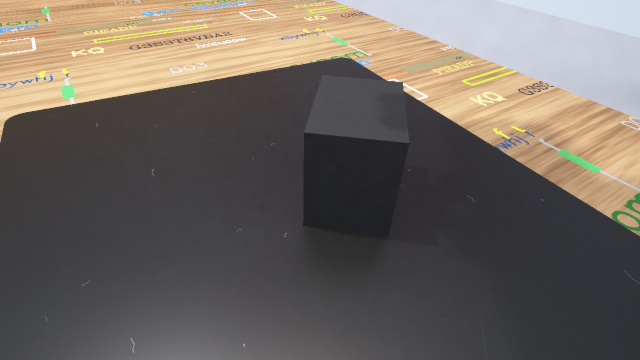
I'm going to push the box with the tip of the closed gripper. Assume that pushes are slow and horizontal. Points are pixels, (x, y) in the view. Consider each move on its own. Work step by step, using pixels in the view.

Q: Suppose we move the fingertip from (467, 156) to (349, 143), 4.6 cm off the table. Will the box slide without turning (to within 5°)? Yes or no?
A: Center of mass: (354, 152)
Looking along the push, its line passes 1.9 cm left of the center of mass.
Pushing on the left turns it clockwise.
Answer: No

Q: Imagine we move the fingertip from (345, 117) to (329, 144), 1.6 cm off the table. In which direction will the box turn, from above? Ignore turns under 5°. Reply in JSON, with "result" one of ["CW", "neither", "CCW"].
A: Center of mass: (354, 152)
Looking along the push, its line passes 2.0 cm right of the center of mass.
Pushing on the right turns it counterclockwise.
Answer: {"result": "CCW"}

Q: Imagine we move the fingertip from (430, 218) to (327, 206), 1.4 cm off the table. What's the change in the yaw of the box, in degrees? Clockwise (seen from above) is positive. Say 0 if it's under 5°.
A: Center of mass: (354, 152)
Looking along the push, its line passes 3.0 cm left of the center of mass.
Pushing on the left turns it clockwise.
Answer: 26
